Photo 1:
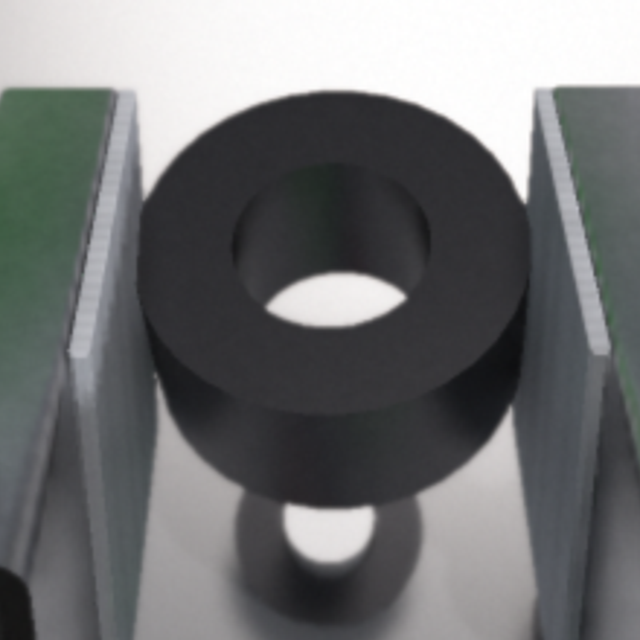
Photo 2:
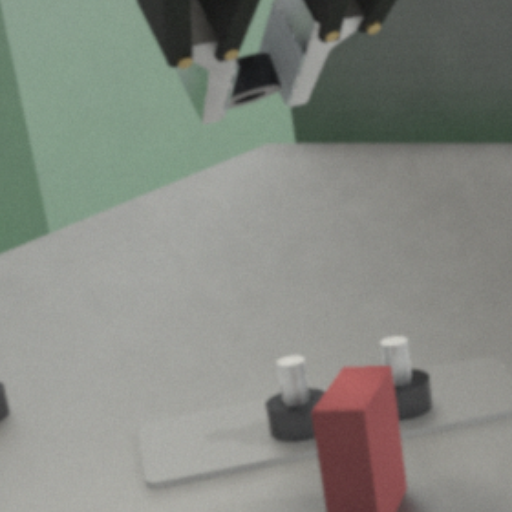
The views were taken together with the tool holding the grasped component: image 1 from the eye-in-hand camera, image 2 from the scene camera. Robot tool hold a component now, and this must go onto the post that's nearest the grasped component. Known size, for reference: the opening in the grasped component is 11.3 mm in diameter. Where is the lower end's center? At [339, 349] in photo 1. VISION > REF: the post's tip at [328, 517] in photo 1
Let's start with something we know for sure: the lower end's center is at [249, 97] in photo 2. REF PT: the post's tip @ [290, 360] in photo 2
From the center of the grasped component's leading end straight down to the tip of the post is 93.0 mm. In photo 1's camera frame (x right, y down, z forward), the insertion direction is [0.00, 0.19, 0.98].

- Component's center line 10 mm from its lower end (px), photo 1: [332, 256]
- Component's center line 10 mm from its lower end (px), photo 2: [239, 69]
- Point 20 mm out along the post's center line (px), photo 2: [282, 307]
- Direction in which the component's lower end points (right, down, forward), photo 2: [0.33, 0.94, 0.06]
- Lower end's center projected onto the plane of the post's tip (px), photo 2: [290, 359]
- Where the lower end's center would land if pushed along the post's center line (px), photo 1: [333, 507]

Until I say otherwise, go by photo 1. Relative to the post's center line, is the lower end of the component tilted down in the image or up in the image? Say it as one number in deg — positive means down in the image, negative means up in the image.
21

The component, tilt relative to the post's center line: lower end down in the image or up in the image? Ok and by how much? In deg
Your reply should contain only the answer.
Down, 21 deg

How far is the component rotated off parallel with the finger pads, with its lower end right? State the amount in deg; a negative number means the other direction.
3

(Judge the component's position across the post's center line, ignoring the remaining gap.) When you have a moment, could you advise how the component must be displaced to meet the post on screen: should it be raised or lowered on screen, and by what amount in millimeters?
Lowered, 1.1 mm

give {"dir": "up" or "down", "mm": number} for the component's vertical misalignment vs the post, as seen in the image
{"dir": "up", "mm": 1.1}

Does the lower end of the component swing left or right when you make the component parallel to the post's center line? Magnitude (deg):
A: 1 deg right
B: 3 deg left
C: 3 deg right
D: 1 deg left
B

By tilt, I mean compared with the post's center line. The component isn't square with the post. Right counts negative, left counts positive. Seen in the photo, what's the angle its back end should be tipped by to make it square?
-3°
